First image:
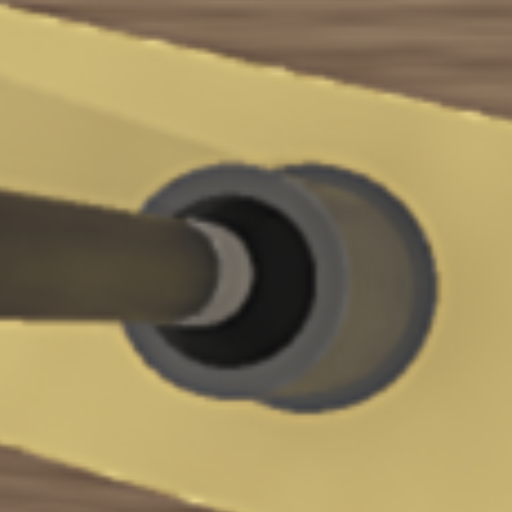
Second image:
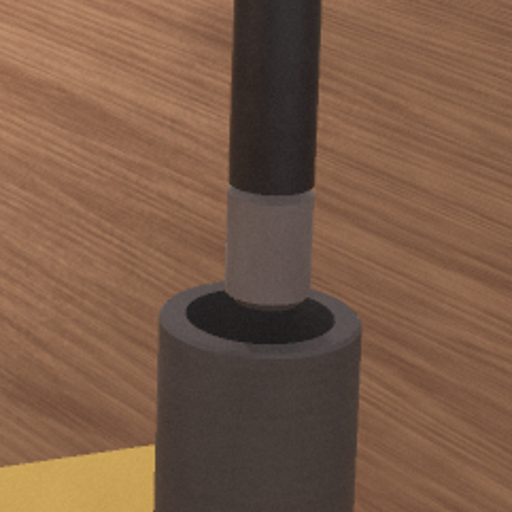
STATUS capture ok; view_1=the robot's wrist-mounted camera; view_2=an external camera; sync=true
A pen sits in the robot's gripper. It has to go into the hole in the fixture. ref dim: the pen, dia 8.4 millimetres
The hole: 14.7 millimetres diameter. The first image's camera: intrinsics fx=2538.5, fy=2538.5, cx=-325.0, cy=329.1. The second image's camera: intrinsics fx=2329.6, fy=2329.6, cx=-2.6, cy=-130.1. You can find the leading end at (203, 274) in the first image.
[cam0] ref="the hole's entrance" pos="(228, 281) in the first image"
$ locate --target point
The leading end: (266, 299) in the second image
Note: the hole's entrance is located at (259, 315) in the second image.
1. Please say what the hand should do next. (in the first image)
It's lined up and straight, so push it straight in.
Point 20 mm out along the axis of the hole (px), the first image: (169, 276)
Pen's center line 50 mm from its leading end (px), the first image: (23, 257)
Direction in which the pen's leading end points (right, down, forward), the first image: [0.42, 0.00, 0.91]
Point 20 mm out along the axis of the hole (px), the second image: (266, 120)
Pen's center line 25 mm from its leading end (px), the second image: (276, 51)
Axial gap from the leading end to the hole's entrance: 2.3 mm
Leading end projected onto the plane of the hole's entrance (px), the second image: (266, 321)
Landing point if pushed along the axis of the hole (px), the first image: (209, 274)
